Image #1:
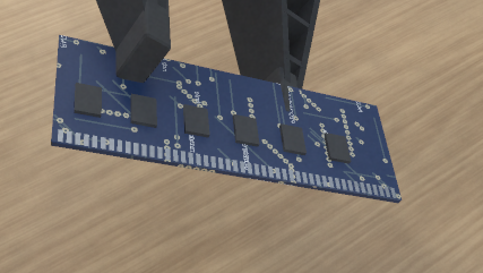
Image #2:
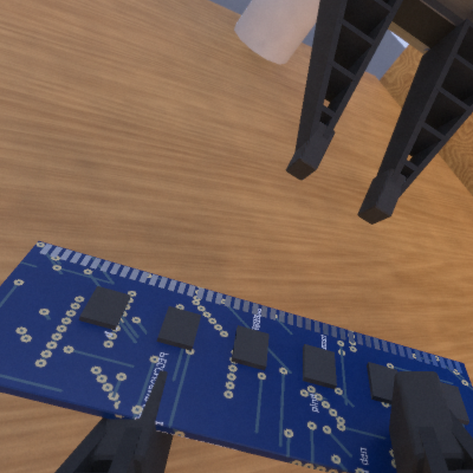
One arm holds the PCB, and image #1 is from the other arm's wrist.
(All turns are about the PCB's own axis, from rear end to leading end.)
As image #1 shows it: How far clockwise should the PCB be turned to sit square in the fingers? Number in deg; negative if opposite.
18

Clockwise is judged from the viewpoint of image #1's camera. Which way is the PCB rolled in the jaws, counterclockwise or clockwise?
Counterclockwise

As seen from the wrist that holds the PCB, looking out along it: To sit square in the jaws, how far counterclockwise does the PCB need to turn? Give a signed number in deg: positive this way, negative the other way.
18

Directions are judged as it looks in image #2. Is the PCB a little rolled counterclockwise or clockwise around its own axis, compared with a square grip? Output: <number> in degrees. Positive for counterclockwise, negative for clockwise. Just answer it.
-18
